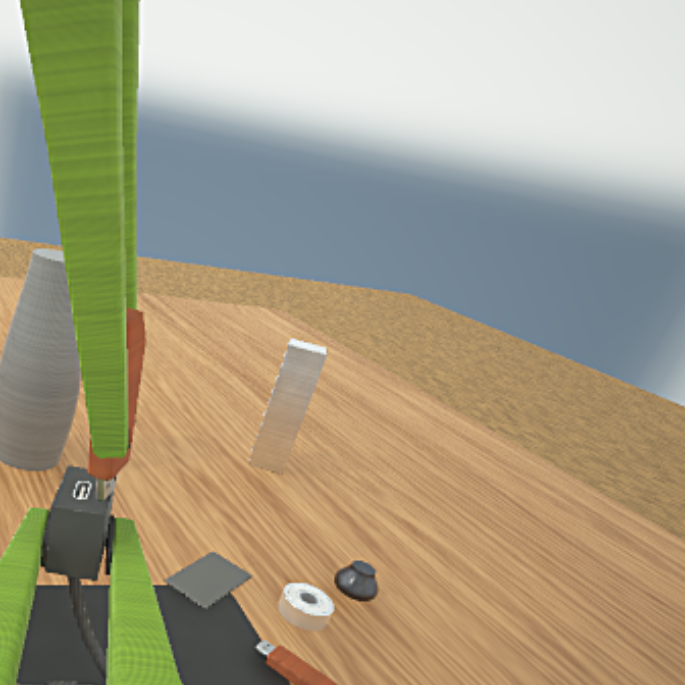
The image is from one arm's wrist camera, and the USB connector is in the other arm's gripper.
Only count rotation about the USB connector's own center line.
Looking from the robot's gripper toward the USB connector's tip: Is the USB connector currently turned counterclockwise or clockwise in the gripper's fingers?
Clockwise
